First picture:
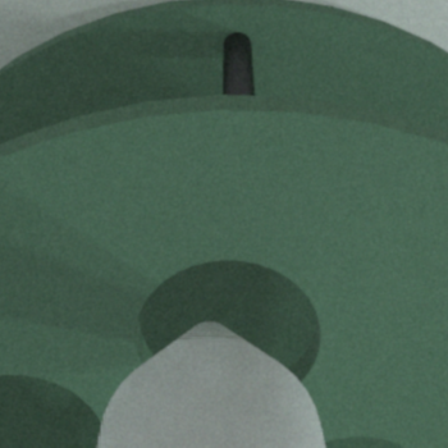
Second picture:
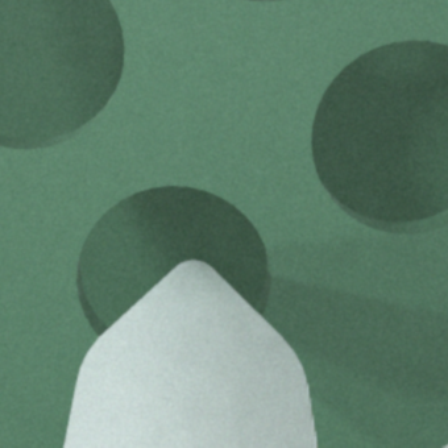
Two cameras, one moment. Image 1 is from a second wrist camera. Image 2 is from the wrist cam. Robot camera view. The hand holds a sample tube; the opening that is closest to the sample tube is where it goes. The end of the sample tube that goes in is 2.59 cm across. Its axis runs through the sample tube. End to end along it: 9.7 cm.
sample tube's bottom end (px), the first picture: (209, 342)
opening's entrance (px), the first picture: (228, 338)
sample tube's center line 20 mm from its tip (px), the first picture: (210, 427)
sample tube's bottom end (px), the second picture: (193, 281)
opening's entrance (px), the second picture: (173, 279)
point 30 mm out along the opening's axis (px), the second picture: (174, 396)
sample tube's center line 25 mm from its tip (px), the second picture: (191, 411)
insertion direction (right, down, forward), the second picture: [0.00, -0.16, 0.99]
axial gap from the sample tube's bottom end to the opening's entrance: 0.7 mm
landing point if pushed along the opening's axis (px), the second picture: (193, 278)
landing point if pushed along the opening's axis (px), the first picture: (209, 339)
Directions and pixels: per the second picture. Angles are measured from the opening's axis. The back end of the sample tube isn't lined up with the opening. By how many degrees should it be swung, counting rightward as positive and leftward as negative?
+2°
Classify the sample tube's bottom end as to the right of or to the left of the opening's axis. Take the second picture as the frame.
right
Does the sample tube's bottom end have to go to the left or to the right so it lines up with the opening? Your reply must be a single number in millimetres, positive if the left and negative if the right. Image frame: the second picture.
2.7
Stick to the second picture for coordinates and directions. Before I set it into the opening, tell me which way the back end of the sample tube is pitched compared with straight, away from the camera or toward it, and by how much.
Away from the camera by 10°
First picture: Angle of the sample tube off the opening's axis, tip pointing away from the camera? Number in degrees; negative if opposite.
11
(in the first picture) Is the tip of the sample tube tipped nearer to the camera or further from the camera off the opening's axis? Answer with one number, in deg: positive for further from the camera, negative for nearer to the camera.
11
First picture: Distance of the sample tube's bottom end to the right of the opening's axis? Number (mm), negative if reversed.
-2.7
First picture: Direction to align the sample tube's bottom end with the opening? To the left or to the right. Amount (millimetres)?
right, 2.7 mm
